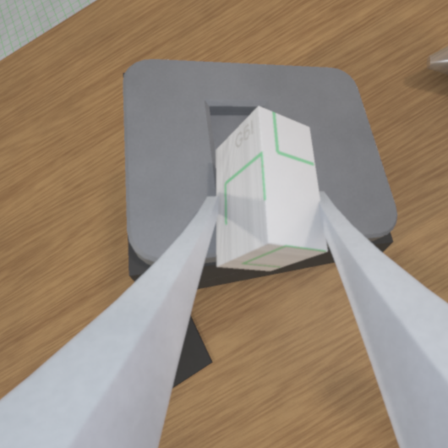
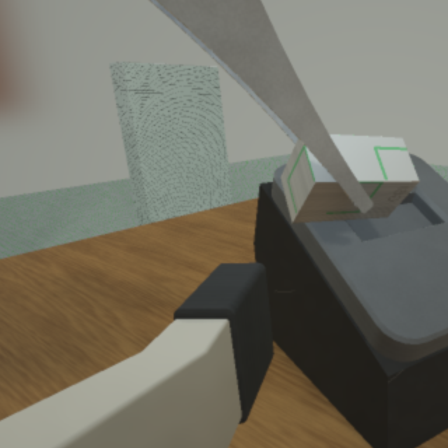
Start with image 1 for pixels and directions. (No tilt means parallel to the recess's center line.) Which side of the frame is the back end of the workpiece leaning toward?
Right

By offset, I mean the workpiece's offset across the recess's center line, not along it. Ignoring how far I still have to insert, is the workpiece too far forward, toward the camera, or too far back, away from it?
It's too far forward.

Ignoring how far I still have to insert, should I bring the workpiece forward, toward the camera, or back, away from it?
I should bring it back.

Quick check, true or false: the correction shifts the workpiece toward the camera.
False

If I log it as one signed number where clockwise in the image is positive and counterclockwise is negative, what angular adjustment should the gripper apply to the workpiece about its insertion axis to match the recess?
-7°

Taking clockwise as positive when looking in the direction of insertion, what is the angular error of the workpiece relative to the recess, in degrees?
7°

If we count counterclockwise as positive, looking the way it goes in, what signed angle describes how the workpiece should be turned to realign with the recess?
7°

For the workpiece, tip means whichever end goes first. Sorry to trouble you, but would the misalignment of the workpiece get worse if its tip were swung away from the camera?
No

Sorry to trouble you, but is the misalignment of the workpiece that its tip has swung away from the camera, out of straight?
No
